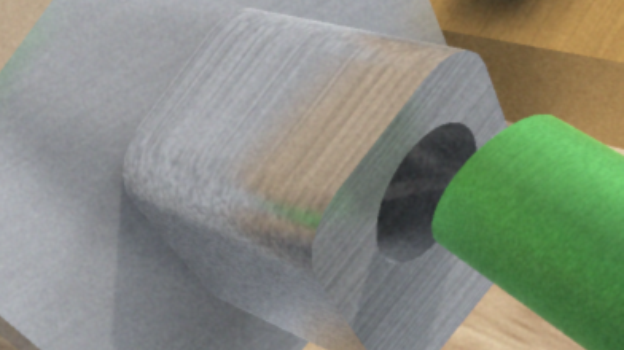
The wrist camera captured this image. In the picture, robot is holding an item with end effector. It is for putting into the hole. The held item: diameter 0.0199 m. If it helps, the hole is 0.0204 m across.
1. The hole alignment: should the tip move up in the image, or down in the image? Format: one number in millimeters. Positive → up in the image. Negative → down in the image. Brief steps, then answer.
Tip at (496, 183), hole at (427, 195)
Gap along the axis ≈ 8.6 mm
Pushed straight in, it lands at (437, 166)
Its miss has a component of 30.7 px up in the image
Scale that way ≈ 7.73 px/mm
Offset = 30.7 / 7.73 = 4.0 mm
Answer: -4.0
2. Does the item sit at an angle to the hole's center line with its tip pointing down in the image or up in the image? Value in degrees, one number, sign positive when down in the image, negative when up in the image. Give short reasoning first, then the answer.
Tip at (496, 183)
10 mm back along its center line: (560, 224)
If it were straight, that would be at (573, 206)
The difference has a component of 21.7 px down in the image
At about 8.69 px/mm, that's 21.7 / 8.69 = 2.5 mm
Its rear end leans asin(2.5 / 10) = 14° that way, so its tip points up in the image
Answer: -14
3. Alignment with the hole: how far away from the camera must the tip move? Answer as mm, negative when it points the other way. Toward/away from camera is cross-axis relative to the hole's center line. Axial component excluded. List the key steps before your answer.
Tip at (496, 183), hole at (427, 195)
Gap along the axis ≈ 8.6 mm
Pushed straight in, it lands at (437, 166)
Its miss has a component of 3.2 px toward the camera
Scale that way ≈ 3.79 px/mm
Offset = 3.2 / 3.79 = 0.8 mm
Answer: +0.8
